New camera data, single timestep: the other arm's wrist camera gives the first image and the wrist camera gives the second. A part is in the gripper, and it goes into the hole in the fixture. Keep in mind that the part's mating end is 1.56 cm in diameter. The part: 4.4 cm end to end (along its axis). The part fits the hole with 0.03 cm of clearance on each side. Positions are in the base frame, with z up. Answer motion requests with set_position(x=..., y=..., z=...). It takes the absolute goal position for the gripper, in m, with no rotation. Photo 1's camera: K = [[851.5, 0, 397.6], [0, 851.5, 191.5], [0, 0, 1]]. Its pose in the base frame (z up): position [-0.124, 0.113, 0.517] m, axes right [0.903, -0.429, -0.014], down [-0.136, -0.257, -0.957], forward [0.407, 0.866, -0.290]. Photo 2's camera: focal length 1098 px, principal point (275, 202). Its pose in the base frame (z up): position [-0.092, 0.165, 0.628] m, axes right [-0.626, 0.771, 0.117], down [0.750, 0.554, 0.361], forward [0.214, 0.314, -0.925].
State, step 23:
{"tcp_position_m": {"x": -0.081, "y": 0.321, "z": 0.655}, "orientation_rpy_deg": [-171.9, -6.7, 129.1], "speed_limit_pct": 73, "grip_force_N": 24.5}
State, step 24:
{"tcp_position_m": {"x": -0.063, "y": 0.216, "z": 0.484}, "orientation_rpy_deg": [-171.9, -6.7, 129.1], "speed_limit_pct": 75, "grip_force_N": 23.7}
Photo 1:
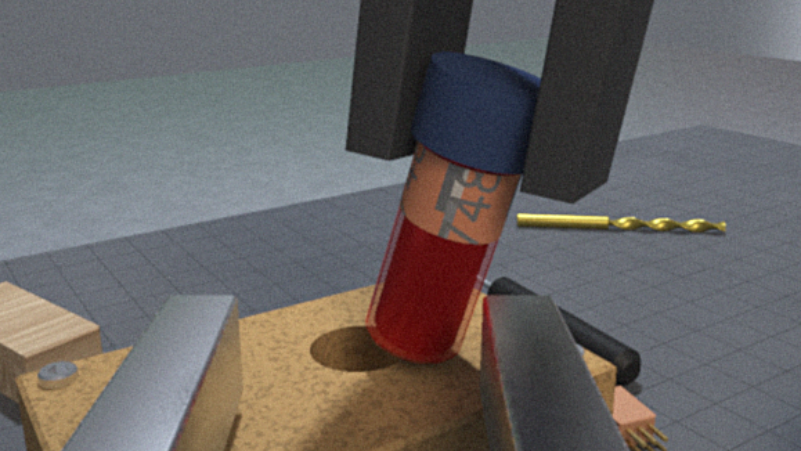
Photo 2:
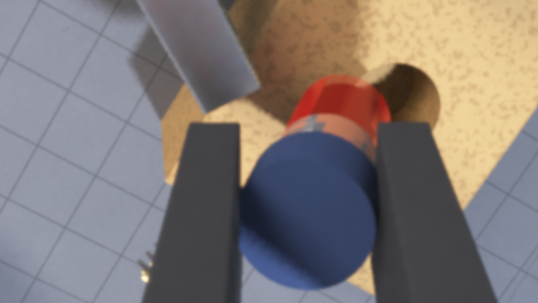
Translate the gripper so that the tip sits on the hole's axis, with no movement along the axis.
set_position(x=-0.069, y=0.223, z=0.484)
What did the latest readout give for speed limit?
75%
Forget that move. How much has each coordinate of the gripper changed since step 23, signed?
{"x": 0.018, "y": -0.105, "z": -0.171}
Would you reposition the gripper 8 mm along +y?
set_position(x=-0.063, y=0.224, z=0.484)
